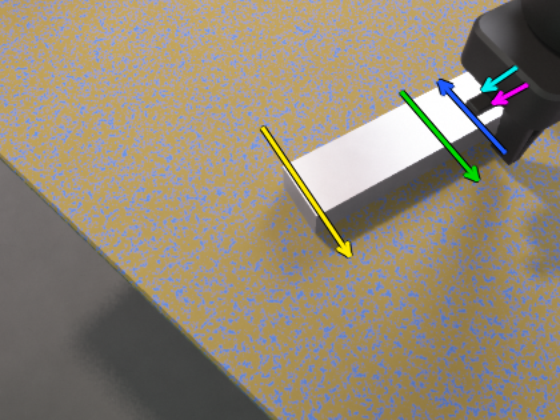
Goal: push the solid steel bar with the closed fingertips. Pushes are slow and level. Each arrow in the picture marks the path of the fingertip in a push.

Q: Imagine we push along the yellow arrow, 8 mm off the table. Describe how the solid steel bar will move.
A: It slides, and turns counterclockwise by about 35° (seen from above).
